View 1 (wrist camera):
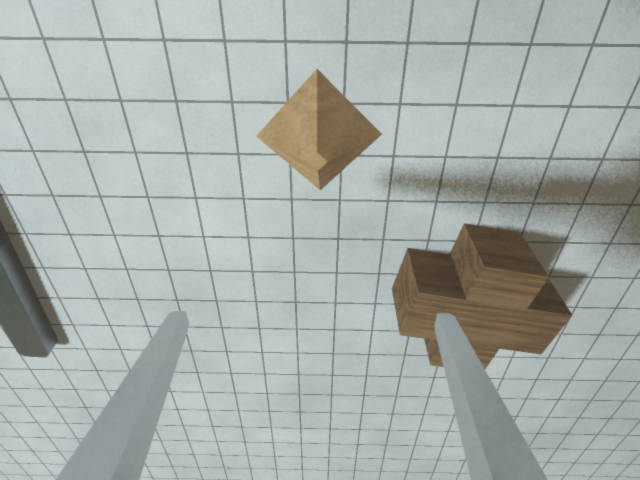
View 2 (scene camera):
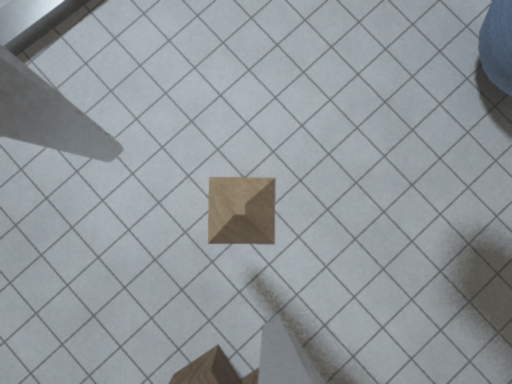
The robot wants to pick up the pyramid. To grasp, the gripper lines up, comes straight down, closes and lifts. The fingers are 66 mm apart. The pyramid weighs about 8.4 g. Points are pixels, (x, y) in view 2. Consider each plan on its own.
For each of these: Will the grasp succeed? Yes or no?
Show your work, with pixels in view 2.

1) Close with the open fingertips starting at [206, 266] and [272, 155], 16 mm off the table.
Way in: clear.
The fingers overlap it by 9 mm from their tips.
They meet a corner or a slope.
That's too steep for friction to hold.
Answer: No

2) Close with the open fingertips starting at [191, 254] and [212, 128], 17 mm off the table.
Way in: clear.
Between the pads: nothing. They close 9 mm to the side of it.
Answer: No
